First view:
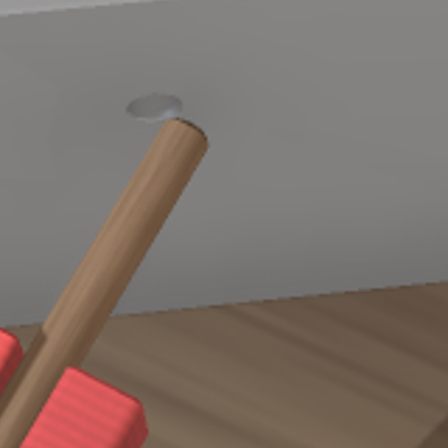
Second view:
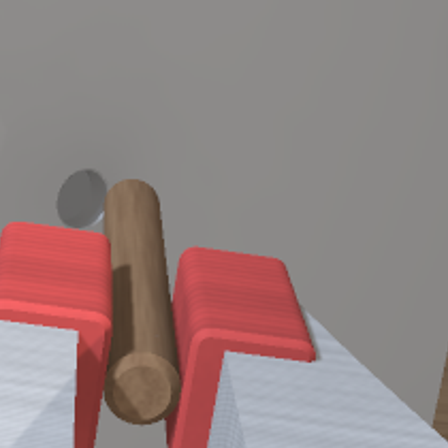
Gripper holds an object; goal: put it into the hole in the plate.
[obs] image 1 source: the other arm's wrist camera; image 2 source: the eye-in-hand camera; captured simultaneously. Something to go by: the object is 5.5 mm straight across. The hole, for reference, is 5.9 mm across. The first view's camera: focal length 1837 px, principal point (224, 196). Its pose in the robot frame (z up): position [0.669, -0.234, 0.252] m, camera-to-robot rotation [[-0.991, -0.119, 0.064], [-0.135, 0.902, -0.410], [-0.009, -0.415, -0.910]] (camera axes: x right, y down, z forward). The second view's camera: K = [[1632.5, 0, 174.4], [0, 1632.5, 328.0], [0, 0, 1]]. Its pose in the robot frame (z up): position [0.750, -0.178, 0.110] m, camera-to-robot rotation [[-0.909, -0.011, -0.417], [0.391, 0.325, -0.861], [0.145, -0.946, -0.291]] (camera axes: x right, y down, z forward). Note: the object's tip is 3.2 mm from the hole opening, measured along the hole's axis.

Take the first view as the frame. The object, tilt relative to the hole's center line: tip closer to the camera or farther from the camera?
Closer
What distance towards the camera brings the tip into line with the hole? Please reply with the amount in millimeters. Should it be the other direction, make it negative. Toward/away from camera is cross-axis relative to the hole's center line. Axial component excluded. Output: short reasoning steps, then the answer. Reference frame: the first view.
The first view: tip at (190, 129), hole at (155, 107)
The second view: tip at (131, 204), hole at (83, 199)
Let g be the gap along the axis, d the offset away from the first view's camera, and s the offset to the right in the first view
s ≈ 3.5 mm
In the first view it looks 2.7 mm out along the axis: 0.89 g + 0.46 d = 2.7
In the second view it looks -1.6 mm across the axis (down is positive): 0.93 d - 0.38 s = -1.6
Solving: g = 3.2 mm, d = -0.3 mm
Answer: -0.3
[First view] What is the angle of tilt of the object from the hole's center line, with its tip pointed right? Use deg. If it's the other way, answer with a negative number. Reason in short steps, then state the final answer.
Tip at (190, 129)
30 mm back along its center line: (50, 364)
If it were straight, that would be at (219, 391)
The difference has a component of 166.2 px left
At about 9.79 px/mm, that's 166.2 / 9.79 = 17.0 mm
Its back end leans asin(17.0 / 30) = 35° that way, so its tip points right
Answer: 35
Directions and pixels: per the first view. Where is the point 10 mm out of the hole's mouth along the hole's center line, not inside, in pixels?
(163, 190)
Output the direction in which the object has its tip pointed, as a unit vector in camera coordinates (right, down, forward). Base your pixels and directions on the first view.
[0.47, -0.82, 0.32]
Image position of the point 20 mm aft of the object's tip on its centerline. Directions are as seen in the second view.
(135, 265)
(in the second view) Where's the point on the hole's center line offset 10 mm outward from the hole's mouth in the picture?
(142, 227)
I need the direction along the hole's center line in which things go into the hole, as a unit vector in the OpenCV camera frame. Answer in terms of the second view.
[-0.60, -0.32, 0.74]
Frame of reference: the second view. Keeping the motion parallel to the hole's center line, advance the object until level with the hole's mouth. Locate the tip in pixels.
(113, 195)
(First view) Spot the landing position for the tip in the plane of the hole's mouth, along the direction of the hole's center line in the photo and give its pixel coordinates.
(187, 103)
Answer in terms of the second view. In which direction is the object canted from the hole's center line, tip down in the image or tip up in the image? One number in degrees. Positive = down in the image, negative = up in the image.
-14
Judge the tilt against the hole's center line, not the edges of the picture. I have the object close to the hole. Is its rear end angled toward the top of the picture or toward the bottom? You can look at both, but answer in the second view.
Bottom
